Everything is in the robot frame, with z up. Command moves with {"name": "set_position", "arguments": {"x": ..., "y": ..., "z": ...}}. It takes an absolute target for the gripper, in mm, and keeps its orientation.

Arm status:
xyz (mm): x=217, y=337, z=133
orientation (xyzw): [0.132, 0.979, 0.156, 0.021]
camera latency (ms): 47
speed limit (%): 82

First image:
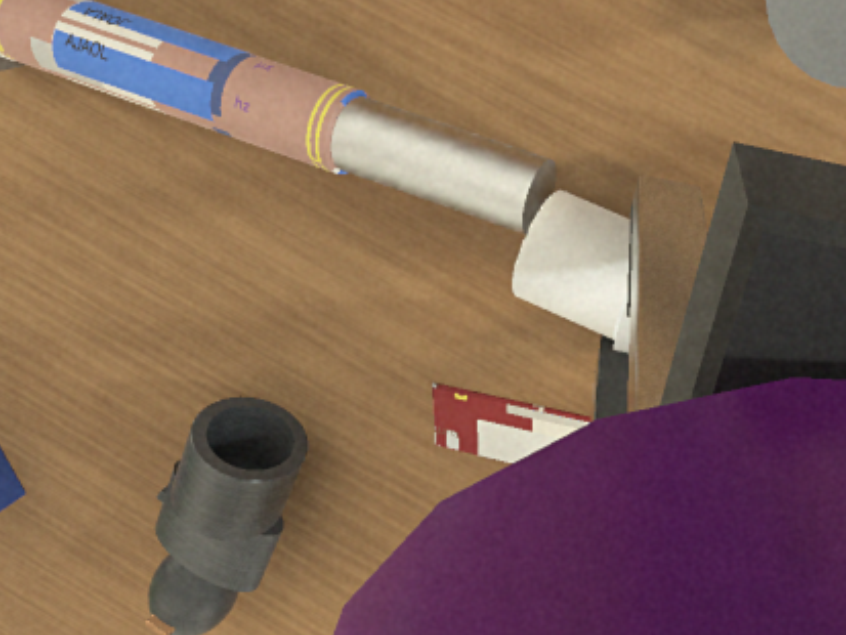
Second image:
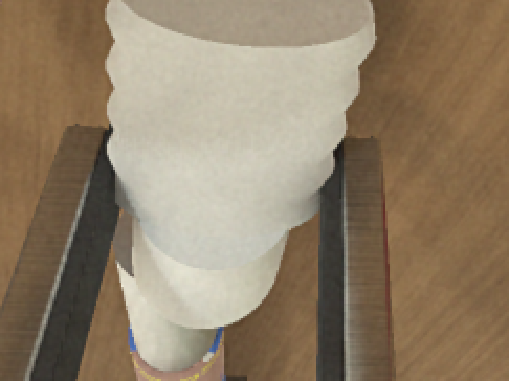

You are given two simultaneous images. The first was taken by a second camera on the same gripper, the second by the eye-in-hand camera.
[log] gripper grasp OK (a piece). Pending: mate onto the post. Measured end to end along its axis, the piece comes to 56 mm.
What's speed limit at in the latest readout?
82%
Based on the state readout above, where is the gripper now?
x=217, y=337, z=133
